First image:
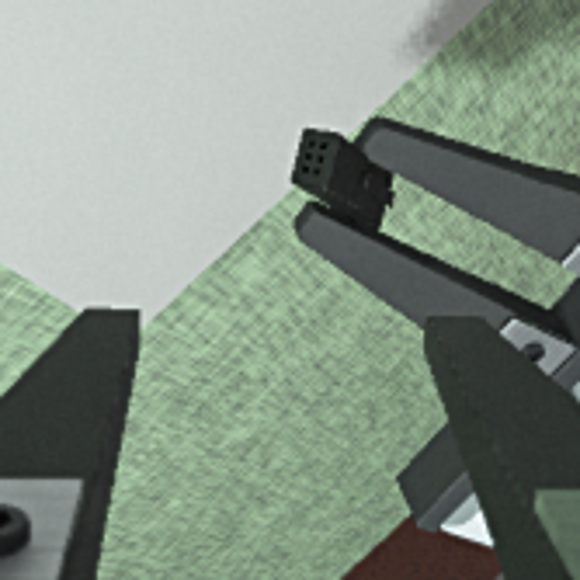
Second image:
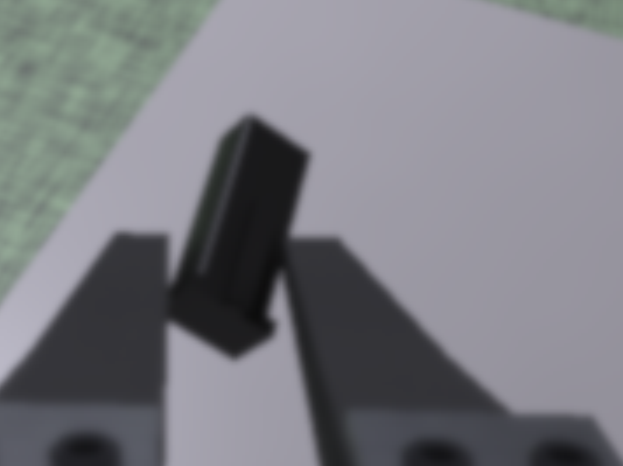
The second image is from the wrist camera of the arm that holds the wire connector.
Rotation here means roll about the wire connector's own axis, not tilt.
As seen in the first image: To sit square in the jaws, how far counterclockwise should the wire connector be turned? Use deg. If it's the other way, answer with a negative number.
-32
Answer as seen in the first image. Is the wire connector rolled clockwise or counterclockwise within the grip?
counterclockwise
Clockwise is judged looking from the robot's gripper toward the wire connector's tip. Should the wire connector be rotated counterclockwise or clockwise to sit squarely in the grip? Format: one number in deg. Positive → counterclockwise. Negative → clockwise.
32
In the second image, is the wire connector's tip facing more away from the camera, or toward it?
away
